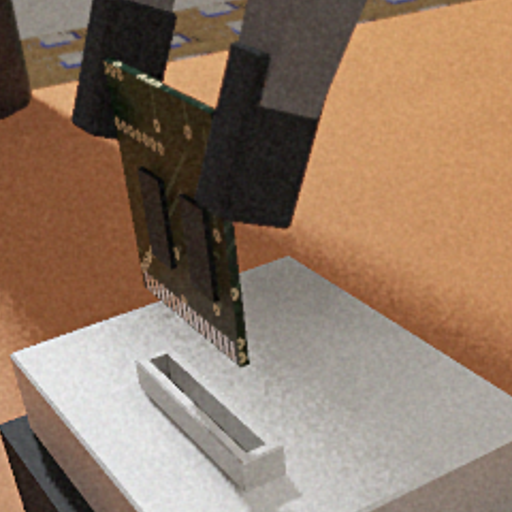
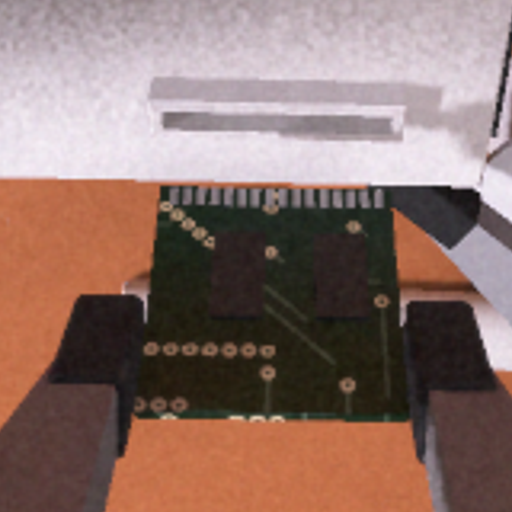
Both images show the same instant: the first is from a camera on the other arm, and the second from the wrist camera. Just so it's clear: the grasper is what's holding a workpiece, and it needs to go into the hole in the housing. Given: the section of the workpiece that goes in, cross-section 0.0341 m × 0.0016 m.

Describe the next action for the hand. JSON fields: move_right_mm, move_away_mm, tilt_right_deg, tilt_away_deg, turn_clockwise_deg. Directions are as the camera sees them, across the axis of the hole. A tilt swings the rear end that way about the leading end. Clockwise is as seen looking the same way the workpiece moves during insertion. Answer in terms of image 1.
{"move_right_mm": -0.3, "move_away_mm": -0.1, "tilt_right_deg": 0, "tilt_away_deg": 0, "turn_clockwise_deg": 0}
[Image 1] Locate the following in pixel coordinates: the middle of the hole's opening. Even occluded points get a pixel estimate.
[203, 399]
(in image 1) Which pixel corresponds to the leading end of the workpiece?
[193, 323]
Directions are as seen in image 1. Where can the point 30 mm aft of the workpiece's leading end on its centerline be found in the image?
[166, 146]
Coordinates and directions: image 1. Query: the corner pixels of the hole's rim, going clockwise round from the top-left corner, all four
[148, 360], [166, 353], [266, 444], [246, 453]
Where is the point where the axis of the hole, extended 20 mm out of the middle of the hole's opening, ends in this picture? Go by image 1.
[187, 298]
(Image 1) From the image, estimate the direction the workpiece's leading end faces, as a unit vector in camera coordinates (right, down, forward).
[0.07, 0.79, 0.61]
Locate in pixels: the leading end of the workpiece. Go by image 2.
[275, 190]
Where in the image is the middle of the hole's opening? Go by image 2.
[277, 123]
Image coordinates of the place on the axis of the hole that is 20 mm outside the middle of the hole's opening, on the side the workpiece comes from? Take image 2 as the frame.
[275, 216]
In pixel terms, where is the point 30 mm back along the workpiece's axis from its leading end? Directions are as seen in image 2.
[273, 356]
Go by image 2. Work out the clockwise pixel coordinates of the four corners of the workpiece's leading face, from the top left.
[160, 184], [390, 188], [390, 196], [161, 192]
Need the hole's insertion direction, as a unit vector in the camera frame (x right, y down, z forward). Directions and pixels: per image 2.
[0.01, -0.66, 0.75]
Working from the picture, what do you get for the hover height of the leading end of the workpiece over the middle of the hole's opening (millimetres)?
15.1 mm
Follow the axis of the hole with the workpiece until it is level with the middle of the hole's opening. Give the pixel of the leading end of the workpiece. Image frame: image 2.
[277, 121]
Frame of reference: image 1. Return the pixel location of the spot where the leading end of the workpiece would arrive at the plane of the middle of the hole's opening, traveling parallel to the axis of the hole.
[204, 398]
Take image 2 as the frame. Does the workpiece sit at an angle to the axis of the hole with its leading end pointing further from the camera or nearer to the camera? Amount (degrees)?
0°
